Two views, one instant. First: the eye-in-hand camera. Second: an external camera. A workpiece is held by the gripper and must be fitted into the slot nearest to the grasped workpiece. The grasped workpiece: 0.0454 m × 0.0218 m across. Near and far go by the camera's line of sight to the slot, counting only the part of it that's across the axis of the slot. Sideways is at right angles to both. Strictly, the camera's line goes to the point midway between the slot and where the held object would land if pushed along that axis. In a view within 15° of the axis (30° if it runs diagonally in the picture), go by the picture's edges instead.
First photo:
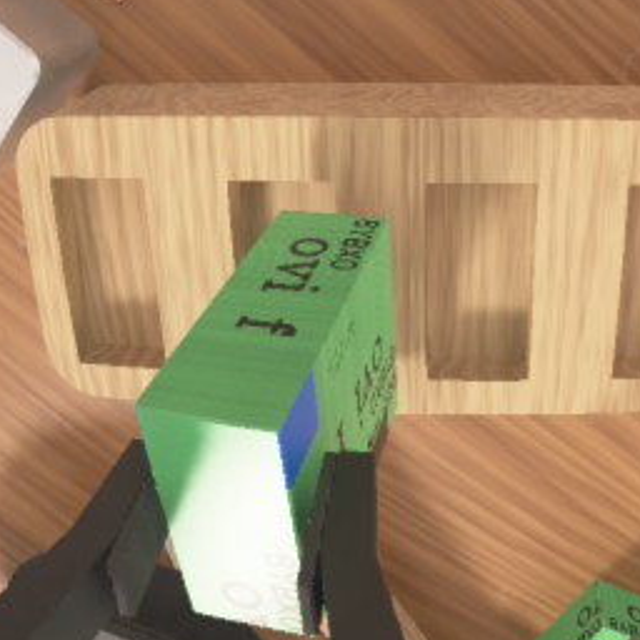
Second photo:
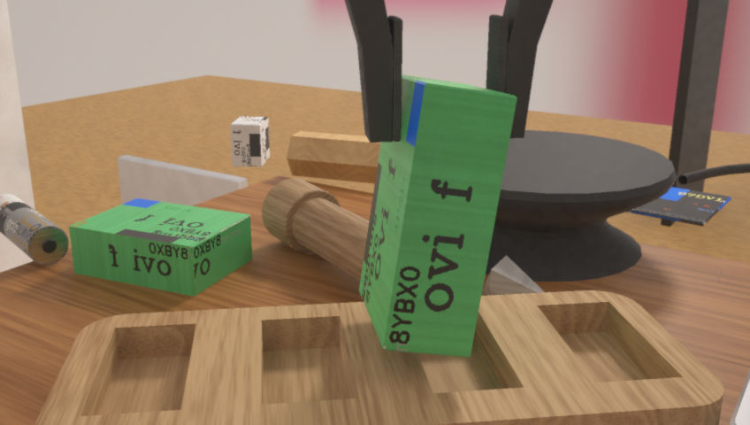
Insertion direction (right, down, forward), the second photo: [0.00, 0.95, 0.31]
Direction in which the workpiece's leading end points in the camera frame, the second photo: [-0.14, 0.97, 0.20]
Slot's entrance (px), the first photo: [286, 284]
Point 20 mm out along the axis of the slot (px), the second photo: [460, 278]
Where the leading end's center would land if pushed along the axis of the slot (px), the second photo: [408, 344]
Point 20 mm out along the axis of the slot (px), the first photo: [268, 328]
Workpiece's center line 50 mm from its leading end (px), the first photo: [260, 473]
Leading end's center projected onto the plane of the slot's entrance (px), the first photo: [346, 297]
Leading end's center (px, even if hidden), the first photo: [342, 311]
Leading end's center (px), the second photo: [409, 322]
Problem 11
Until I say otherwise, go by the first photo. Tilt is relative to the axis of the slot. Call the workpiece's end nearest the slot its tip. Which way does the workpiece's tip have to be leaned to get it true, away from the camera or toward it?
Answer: Away
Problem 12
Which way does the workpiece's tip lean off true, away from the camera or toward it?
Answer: Toward
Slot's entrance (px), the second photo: [457, 346]
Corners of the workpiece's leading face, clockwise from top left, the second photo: [360, 292], [429, 299], [467, 357], [384, 350]
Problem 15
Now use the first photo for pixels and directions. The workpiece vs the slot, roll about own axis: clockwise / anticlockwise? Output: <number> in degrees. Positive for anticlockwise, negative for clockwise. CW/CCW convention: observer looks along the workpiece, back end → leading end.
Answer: +1
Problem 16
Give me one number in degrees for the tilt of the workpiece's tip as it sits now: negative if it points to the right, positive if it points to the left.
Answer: -7°
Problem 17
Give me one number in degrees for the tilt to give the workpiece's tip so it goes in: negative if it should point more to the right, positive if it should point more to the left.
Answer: +7°
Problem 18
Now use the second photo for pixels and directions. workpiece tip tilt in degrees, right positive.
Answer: -8
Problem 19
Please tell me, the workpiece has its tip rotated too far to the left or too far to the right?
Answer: Too far to the left.
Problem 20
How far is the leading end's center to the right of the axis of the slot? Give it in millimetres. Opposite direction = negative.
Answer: -13.1
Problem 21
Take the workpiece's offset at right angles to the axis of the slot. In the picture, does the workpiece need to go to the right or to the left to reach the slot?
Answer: It needs to go to the right.
